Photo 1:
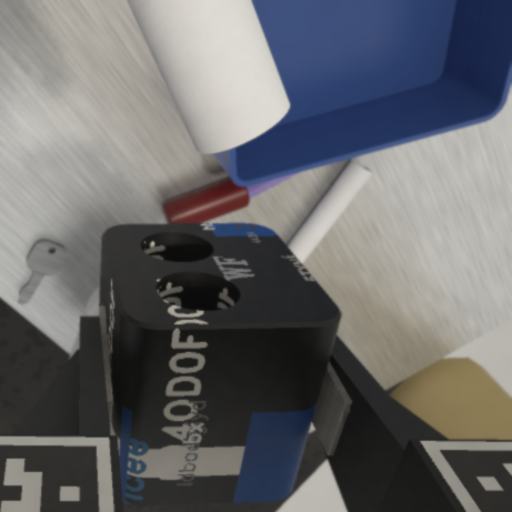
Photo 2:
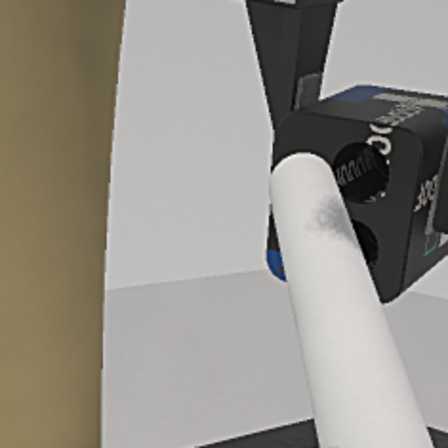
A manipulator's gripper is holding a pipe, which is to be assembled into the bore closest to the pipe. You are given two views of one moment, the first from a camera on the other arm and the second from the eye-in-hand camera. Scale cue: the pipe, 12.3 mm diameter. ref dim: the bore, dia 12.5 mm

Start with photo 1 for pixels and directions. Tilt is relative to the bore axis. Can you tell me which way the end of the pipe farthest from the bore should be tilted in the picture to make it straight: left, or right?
Right

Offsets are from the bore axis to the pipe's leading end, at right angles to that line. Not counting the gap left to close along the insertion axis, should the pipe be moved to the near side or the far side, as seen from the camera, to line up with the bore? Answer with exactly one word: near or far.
far

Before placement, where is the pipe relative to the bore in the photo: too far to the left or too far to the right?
It's too far to the right.

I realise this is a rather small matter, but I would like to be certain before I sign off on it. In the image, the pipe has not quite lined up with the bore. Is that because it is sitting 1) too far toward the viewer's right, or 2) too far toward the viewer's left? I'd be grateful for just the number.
1

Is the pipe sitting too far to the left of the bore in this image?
No
